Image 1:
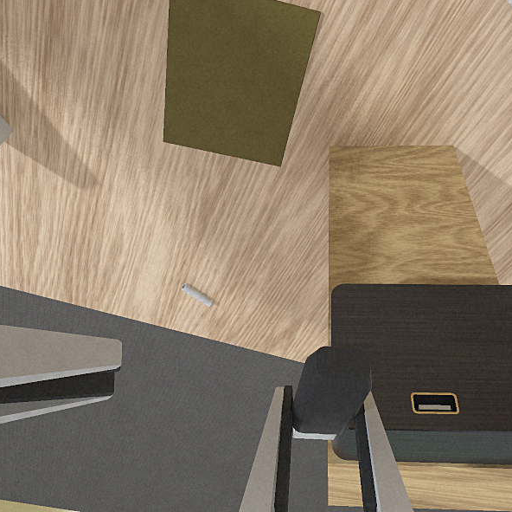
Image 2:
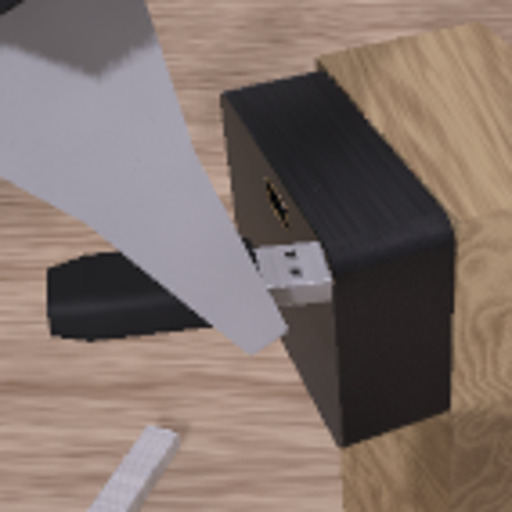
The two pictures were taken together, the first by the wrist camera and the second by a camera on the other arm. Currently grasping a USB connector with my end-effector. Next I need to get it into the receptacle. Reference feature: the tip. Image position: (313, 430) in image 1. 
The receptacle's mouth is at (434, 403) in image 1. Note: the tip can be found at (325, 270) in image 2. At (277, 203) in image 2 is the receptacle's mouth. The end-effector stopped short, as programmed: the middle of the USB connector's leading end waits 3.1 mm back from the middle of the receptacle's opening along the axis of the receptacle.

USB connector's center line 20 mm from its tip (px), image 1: (324, 405)
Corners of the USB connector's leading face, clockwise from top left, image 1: (293, 421), (333, 423), (333, 440), (292, 438)
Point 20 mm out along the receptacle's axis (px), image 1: (445, 370)
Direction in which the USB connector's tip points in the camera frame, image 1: [-0.13, 0.68, 0.72]
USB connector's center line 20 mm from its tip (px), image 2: (209, 283)
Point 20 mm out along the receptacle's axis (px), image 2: (183, 228)
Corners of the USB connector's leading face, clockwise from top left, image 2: (319, 240), (333, 280), (332, 301), (319, 261)
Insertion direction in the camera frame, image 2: [0.92, -0.25, 0.32]
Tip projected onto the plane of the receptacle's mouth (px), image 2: (342, 265)
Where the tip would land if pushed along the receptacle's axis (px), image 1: (313, 435)
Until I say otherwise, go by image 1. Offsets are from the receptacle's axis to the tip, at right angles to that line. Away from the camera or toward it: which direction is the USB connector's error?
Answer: Toward the camera.
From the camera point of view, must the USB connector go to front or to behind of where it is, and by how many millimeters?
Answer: To behind, 18.0 mm
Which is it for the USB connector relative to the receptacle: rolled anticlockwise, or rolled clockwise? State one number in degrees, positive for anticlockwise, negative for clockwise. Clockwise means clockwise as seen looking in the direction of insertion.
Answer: 2.1
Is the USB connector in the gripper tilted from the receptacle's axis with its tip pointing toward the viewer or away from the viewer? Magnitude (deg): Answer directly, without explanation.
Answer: 1.9° away
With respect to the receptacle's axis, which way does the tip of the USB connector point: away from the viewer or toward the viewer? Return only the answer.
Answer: Away
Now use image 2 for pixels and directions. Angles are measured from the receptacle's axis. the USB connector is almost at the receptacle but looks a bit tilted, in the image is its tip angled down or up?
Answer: its tip is angled down.
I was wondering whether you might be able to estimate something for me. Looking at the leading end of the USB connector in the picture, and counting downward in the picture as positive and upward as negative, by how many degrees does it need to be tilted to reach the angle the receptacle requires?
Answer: -9.2°
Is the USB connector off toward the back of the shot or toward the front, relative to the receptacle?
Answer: Toward the front
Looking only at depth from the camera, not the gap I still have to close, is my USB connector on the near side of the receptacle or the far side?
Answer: It's on the near side.
